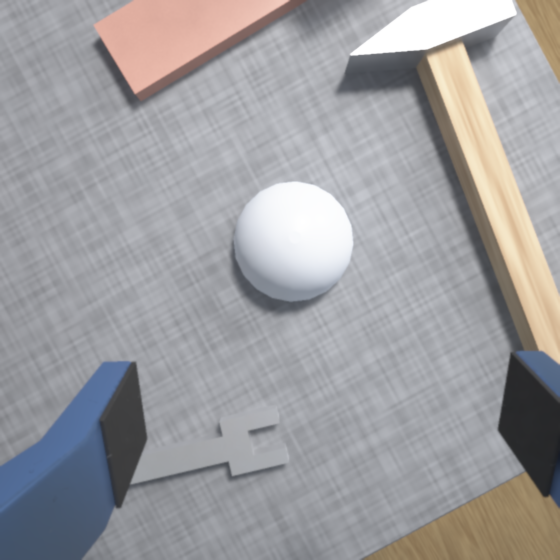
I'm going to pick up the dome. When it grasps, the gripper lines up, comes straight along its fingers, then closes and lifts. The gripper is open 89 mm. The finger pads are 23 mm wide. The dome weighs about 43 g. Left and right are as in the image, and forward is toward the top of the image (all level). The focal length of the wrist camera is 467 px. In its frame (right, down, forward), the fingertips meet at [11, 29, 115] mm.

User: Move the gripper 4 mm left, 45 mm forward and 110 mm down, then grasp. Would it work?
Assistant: No.
